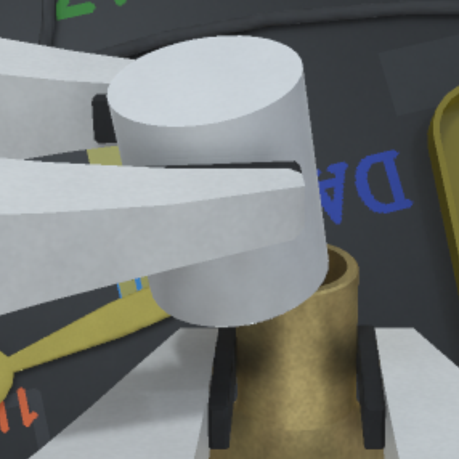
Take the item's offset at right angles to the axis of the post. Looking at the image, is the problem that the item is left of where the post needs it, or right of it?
It's left of it.

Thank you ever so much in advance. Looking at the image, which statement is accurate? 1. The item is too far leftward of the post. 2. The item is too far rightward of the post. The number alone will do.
1

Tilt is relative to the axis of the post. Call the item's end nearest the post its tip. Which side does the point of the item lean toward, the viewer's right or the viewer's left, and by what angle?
The viewer's right, 7°

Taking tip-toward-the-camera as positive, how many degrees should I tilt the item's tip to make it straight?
9 degrees

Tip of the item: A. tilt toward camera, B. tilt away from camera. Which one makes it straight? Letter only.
A

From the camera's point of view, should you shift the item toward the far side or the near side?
The far side
